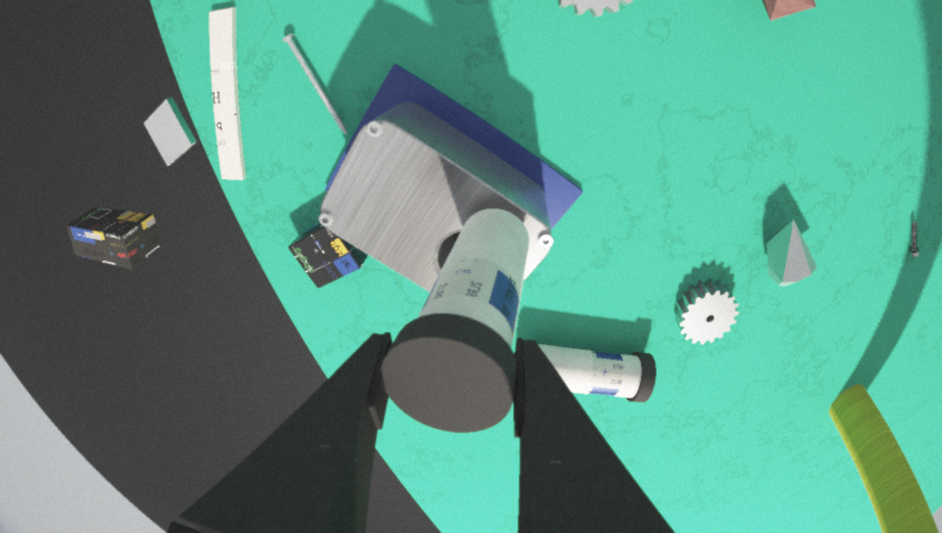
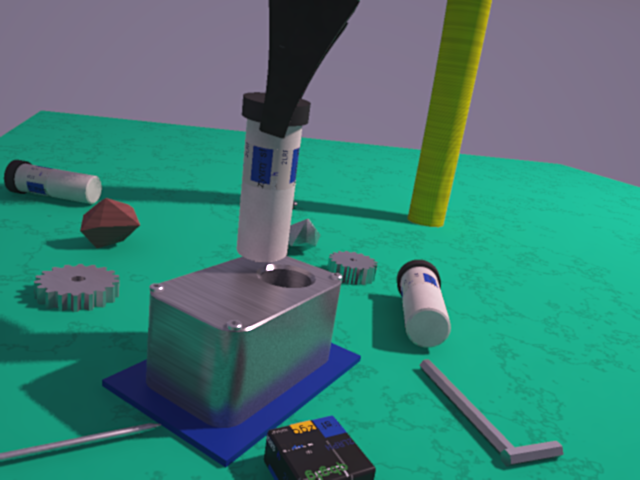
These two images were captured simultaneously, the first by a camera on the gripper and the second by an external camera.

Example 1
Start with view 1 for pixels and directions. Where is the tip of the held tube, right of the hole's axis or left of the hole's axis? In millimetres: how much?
right, 10.0 mm
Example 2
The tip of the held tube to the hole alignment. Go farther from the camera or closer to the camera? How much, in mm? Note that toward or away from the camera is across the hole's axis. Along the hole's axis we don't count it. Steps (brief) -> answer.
View 1: leading end at (495, 239), hole at (468, 261)
View 2: leading end at (261, 252), hole at (286, 275)
Let g be the gap along the axis, d the offset away from view 1's camera, and s the offset to the right in view 1
s ≈ 10.0 mm
In view 1 it looks -11.3 mm out along the axis: 0.5 g + 0.86 d - 0.04 s = -11.3
In view 2 it looks 11.6 mm out along the axis: 0.93 g - 0.05 d + 0.38 s = 11.6
Solving: g = 7.5 mm, d = -17.0 mm
Final answer: farther, 17.0 mm
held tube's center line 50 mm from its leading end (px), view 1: (472, 308)
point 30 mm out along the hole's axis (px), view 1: (460, 299)
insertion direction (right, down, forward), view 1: [0.11, -0.50, 0.86]
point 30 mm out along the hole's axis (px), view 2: (293, 224)
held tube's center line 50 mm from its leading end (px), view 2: (270, 167)
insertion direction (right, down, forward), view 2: [-0.14, 0.94, 0.31]
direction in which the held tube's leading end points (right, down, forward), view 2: [-0.14, 0.91, 0.40]
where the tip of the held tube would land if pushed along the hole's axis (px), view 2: (260, 264)
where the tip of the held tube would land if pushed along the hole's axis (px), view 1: (496, 231)
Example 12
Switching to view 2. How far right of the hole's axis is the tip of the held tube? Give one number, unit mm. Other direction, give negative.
-15.3
